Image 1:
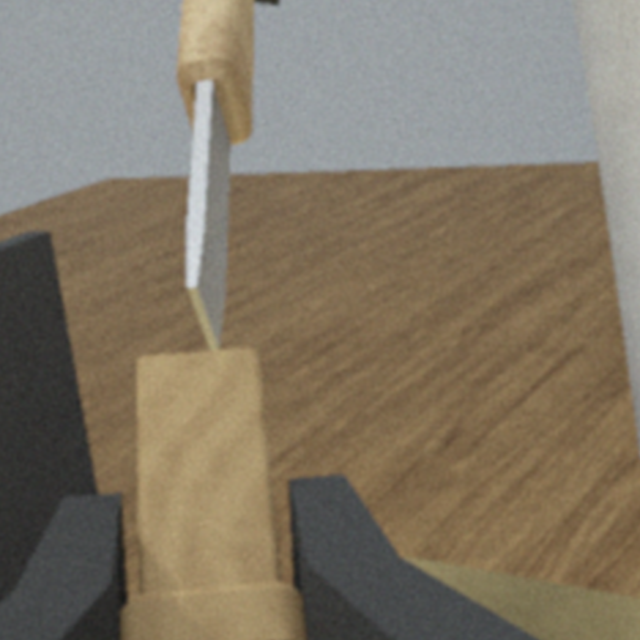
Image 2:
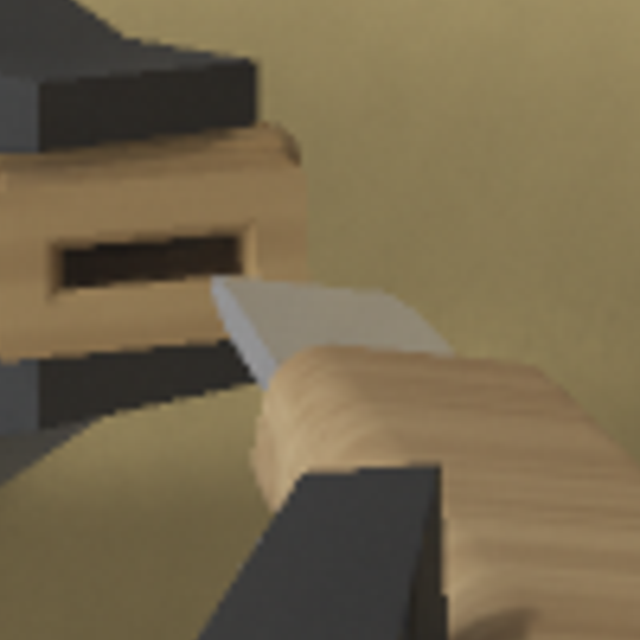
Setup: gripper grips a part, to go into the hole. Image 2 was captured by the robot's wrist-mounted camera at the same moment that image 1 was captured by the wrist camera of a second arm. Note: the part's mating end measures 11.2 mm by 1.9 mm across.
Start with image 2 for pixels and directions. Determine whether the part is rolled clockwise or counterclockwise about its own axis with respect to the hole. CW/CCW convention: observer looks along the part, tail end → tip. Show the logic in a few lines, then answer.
Across its tip, its midline runs from x=299, y=299 to x=302, y=284
Matched to the hole, that would run from x=301, y=299 to x=301, y=284
So it's rolled about 12° clockwise
=> Clockwise
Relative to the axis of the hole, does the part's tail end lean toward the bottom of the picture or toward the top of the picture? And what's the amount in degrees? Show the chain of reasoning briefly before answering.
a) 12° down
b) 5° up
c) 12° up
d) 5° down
Tip at x=301, y=292
50 mm back along its center line: x=464, y=505
If it were straight, that would be at x=399, y=413
The difference has a component of 97.4 px toward the bottom of the picture
At about 22.79 px/mm, that's 97.4 / 22.79 = 4.3 mm
Its tail end leans asin(4.3 / 50) = 5° that way, so its tip points toward the top of the picture
=> d
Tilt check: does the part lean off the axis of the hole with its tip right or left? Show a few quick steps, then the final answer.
Tip at x=301, y=292
50 mm back along its center line: x=464, y=505
If it were straight, that would be at x=399, y=413
The difference has a component of 68.8 px right
At about 21.9 px/mm, that's 68.8 / 21.9 = 3.1 mm
Its tail end leans asin(3.1 / 50) = 4° that way, so its tip points left
=> Left
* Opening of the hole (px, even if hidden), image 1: x=201, y=414
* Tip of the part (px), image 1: x=203, y=319
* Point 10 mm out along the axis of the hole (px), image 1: x=196, y=328
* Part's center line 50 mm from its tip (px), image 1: x=218, y=44
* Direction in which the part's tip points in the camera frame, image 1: [0.01, 0.64, -0.77]
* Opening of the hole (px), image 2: x=154, y=262
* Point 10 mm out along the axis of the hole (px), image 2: x=160, y=278
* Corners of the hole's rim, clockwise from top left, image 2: x=59, y=248, x=246, y=232, x=247, y=275, x=59, y=292
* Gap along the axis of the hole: 17.2 mm
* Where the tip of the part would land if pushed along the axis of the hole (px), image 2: x=278, y=264
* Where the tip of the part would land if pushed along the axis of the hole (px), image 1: x=212, y=459
